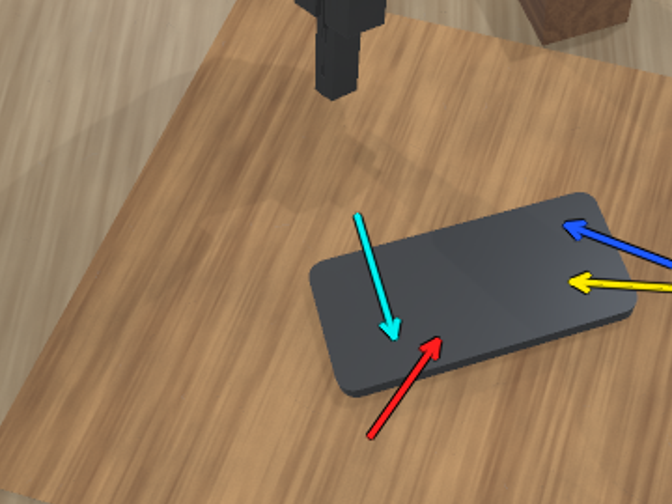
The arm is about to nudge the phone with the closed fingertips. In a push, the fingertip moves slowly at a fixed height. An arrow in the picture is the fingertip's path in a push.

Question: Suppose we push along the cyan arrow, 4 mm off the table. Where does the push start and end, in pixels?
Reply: From [357, 216] to [394, 337]

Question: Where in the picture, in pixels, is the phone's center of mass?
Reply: [473, 290]

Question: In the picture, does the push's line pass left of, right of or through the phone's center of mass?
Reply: Left of it

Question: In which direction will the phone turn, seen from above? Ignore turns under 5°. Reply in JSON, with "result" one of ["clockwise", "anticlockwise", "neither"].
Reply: {"result": "anticlockwise"}
